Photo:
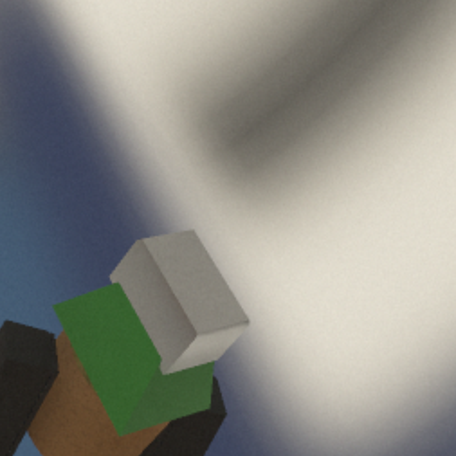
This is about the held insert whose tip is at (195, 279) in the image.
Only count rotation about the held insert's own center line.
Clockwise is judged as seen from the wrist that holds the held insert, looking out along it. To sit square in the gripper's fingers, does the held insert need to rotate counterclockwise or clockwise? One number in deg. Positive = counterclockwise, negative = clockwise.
29.4
